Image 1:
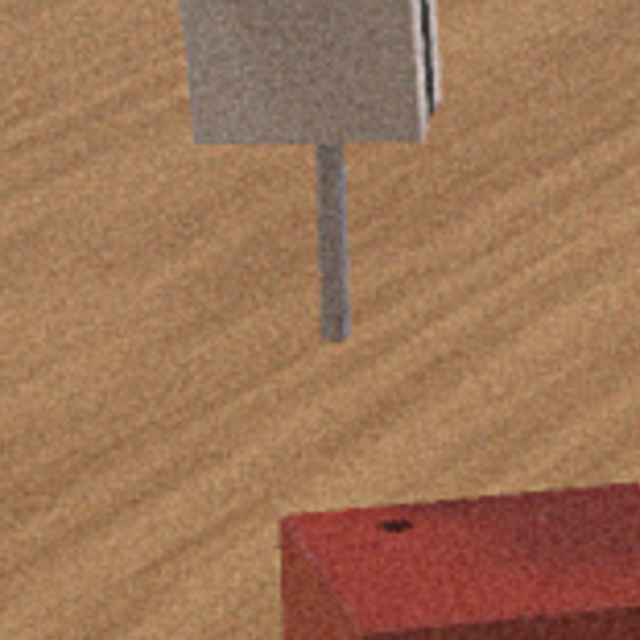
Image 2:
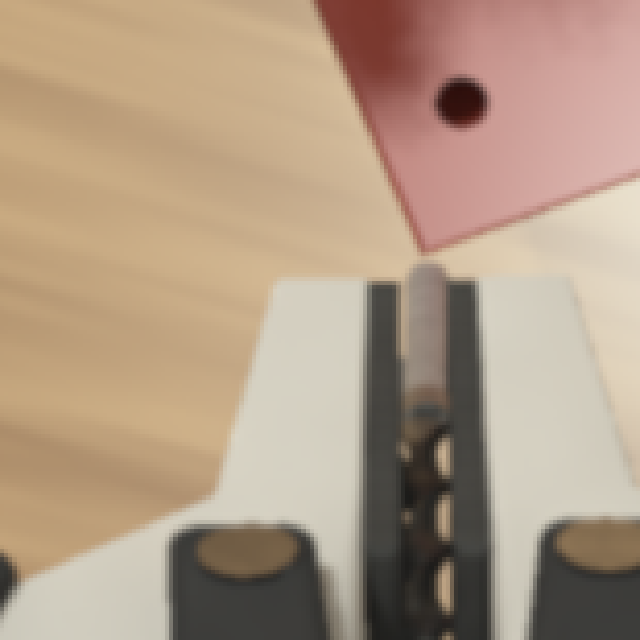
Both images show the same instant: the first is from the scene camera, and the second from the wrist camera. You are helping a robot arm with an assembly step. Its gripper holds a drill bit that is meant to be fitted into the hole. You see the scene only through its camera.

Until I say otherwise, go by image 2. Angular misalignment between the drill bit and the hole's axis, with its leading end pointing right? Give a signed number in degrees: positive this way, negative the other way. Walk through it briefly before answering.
Leading end at [427, 280]
30 mm back along its center line: [426, 491]
If it were straight, that would be at [432, 490]
The difference has a component of 5.3 px left
At about 17.51 px/mm, that's 5.3 / 17.51 = 0.3 mm
Its tail end leans asin(0.3 / 30) = 1° that way, so its leading end points right
So: 1
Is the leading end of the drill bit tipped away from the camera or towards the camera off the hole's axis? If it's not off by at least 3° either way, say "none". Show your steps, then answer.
Leading end at [427, 280]
30 mm back along its center line: [426, 491]
If it were straight, that would be at [432, 490]
The difference has a component of 0.4 px away from the camera
At about 15.45 px/mm, that's 0.4 / 15.45 = 0.0 mm
Its tail end leans asin(0.0 / 30) = 0° that way
So: none
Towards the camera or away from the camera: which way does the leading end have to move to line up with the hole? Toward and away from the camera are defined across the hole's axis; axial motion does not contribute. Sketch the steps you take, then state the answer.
Image 2: leading end at [427, 280], hole at [461, 103]
Image 1: leading end at [336, 338], hole at [394, 525]
Let g be the gap along the axis, d the offset away from image 2's camera, and s the offset to the right in image 2
s ≈ -2.9 mm
In image 2 it looks 11.7 mm out along the axis: 0.34 g + 0.94 d + 0.02 s = 11.7
In image 1 it looks 19.1 mm out along the axis: 0.95 g + 0.03 d - 0.32 s = 19.1
Solving: g = 18.9 mm, d = 5.7 mm
So: Towards
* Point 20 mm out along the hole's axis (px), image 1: [389, 338]
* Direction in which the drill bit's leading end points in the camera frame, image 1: [-0.02, 0.92, 0.38]
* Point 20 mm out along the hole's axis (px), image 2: [468, 205]
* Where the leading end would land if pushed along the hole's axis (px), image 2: [425, 177]
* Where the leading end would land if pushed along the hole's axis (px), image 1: [341, 516]
